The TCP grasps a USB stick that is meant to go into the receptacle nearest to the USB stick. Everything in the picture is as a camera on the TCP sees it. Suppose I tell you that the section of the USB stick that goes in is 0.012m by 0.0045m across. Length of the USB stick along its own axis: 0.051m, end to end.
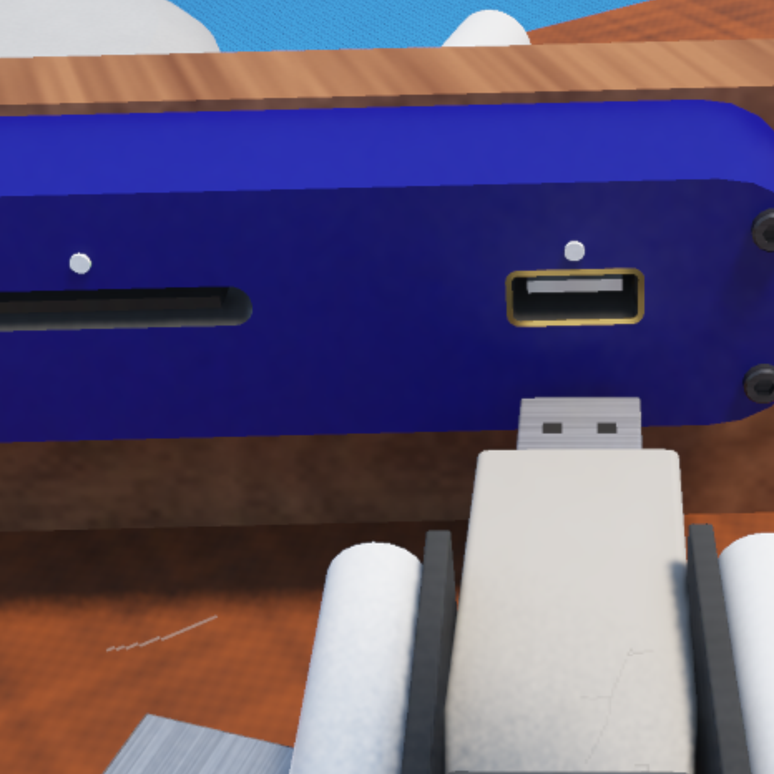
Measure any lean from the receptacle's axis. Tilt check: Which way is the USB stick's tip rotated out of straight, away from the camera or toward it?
The tip is rotated 2° away from the camera.

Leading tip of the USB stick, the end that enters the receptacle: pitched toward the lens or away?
Away

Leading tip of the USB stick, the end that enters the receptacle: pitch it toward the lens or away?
Toward the lens

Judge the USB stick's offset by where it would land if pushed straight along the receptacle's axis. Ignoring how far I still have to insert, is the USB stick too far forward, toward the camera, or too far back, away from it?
It's too far back.

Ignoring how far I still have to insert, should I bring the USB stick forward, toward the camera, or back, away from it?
I should bring it forward.

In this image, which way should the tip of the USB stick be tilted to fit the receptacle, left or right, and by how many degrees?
Left, 2 degrees
